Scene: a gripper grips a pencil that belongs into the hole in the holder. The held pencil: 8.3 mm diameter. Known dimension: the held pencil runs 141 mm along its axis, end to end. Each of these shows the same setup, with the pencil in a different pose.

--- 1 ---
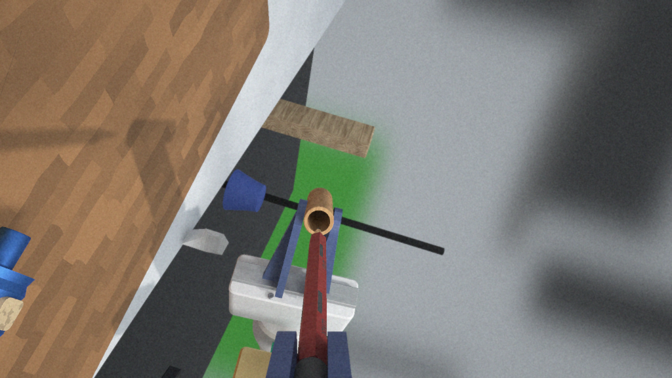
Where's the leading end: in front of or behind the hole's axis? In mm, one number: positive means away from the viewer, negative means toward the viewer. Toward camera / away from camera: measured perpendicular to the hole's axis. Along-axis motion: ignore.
0
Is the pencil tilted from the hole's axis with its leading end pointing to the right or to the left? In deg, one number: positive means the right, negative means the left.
0
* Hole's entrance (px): (318, 221)

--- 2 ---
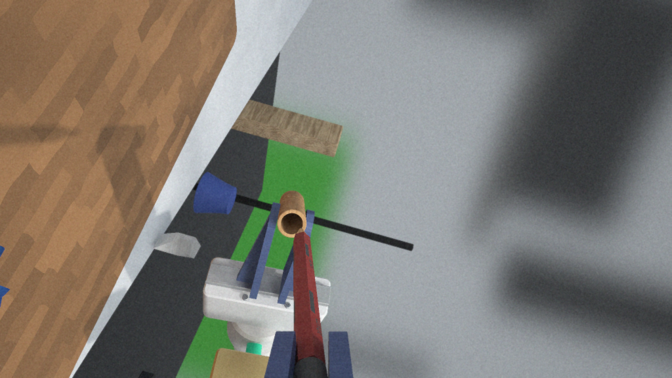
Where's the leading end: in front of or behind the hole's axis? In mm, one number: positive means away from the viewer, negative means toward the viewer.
-4
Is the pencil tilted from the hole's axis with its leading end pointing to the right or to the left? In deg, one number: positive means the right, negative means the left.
0
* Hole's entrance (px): (291, 223)

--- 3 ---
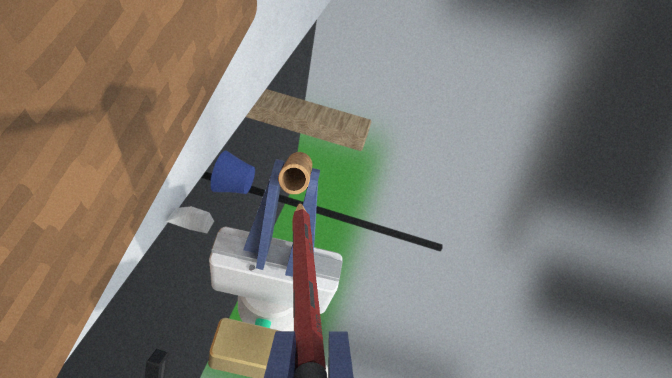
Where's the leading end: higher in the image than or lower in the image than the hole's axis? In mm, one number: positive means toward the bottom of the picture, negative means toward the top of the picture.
10
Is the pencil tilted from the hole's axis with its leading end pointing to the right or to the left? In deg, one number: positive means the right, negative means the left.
-4
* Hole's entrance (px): (293, 179)

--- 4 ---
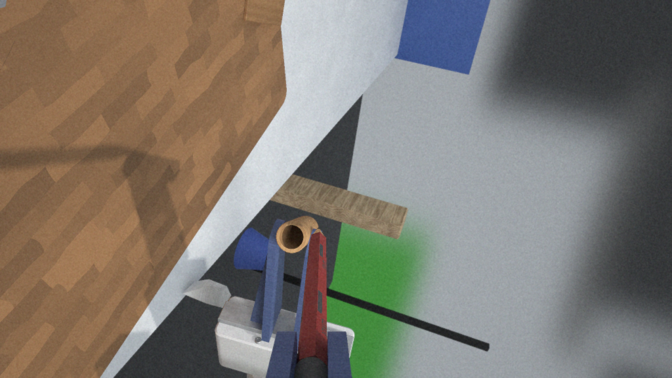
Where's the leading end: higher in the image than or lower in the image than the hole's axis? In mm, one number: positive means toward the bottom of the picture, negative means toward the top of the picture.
-5
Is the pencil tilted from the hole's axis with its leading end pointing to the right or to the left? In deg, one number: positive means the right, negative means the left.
-5
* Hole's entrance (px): (291, 237)

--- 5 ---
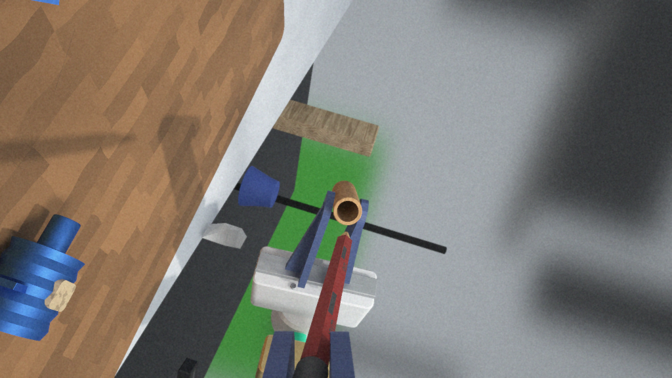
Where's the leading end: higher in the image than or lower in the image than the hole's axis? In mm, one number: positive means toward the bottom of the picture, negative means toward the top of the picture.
4
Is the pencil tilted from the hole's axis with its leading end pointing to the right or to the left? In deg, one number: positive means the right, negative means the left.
7
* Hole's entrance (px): (347, 211)

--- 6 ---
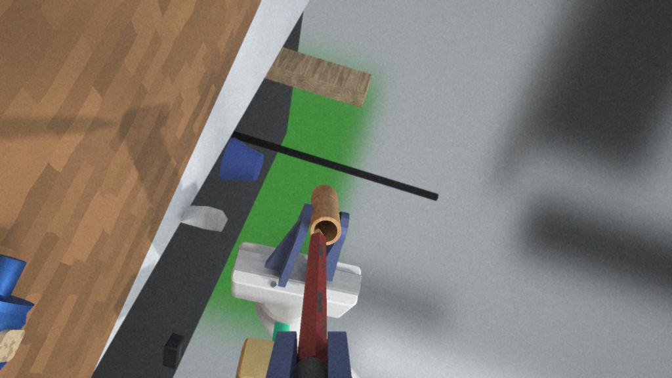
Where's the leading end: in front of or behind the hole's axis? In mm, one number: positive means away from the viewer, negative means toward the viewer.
-3
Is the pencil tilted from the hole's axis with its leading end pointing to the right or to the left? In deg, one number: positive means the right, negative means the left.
1
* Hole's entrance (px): (325, 231)

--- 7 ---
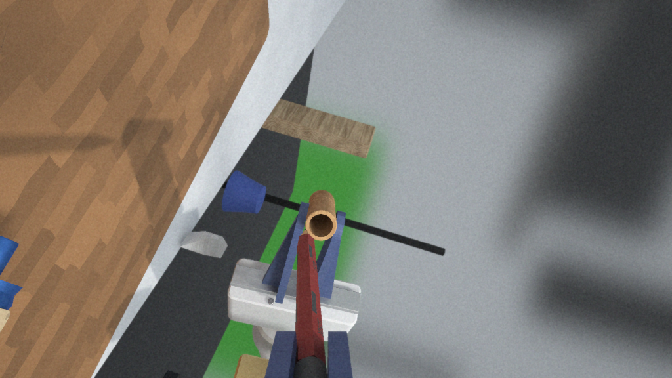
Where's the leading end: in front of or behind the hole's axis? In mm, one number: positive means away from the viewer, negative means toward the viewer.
2
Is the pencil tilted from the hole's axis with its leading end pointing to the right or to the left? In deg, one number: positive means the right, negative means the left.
-3
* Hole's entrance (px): (320, 225)

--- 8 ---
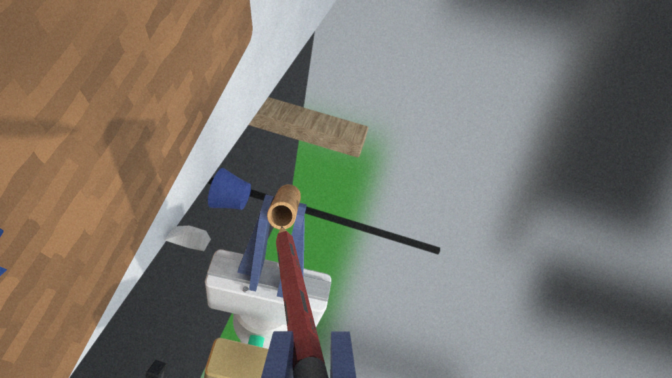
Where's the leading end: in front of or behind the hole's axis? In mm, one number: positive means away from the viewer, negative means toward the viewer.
-2
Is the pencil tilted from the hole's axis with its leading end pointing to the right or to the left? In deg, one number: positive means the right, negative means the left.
-8
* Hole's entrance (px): (281, 215)
